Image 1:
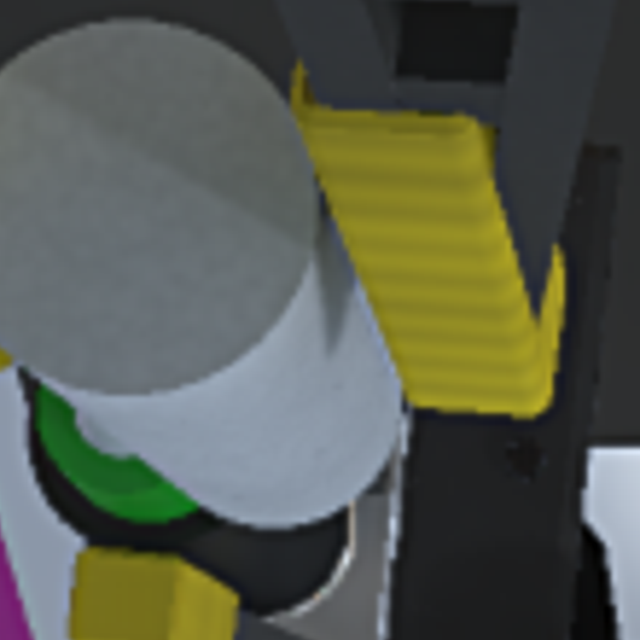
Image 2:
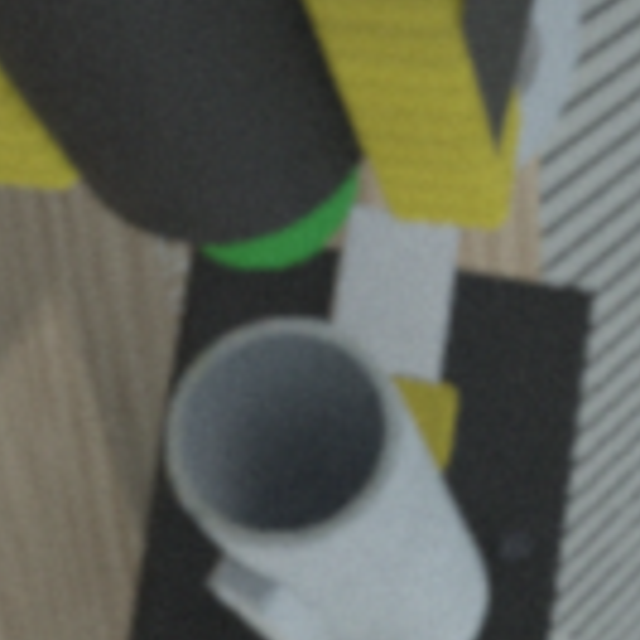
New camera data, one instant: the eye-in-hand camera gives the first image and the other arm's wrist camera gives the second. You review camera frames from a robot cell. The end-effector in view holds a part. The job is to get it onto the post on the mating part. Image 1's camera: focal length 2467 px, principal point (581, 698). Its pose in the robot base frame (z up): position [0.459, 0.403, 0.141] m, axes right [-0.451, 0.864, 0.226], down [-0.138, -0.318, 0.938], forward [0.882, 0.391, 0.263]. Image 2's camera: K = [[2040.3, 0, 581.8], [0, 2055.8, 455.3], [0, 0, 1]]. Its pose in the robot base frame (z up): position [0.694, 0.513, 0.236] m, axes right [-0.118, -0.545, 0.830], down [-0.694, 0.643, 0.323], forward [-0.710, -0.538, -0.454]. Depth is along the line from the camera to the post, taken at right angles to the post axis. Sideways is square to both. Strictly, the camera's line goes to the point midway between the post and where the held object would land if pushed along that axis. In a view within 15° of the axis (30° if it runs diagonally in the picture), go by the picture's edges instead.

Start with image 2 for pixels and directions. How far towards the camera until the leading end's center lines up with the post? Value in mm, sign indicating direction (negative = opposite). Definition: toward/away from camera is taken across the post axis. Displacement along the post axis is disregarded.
-9
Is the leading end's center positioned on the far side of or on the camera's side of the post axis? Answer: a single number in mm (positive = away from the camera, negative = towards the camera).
-9
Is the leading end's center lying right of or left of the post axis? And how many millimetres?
left, 7 mm
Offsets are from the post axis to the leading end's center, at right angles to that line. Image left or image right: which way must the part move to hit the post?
Image right
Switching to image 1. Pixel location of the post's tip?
(101, 391)
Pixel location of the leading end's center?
(274, 401)
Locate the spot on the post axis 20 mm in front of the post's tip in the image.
(33, 333)
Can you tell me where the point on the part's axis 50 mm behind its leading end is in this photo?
(128, 208)
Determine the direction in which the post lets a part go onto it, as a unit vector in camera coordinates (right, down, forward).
[0.00, 0.04, 1.00]
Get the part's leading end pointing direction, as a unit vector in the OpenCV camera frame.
[0.00, 0.04, 1.00]
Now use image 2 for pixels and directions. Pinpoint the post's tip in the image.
(289, 223)
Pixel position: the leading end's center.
(283, 432)
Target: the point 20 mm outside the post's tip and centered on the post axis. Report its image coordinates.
(343, 328)
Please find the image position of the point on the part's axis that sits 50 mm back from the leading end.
(397, 593)
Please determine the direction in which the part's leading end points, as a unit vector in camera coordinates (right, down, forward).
[-0.06, -0.27, -0.96]
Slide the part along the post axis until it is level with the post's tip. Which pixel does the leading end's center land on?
(263, 403)
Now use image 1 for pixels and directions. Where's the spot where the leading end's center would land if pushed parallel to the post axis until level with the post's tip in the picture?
(286, 416)
